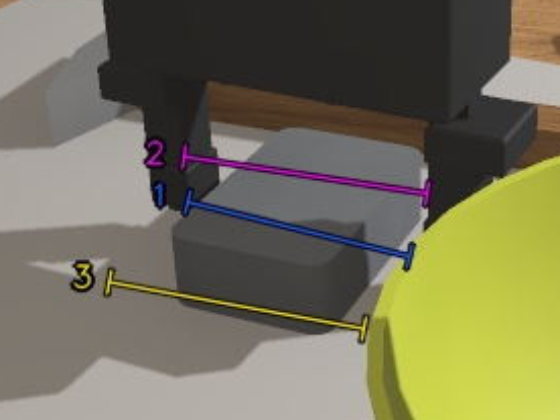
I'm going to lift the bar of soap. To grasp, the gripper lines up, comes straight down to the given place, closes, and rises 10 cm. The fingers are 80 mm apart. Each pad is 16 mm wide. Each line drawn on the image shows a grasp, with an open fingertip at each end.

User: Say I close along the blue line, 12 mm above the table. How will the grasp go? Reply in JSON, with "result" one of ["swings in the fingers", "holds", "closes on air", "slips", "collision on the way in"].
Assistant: {"result": "holds"}
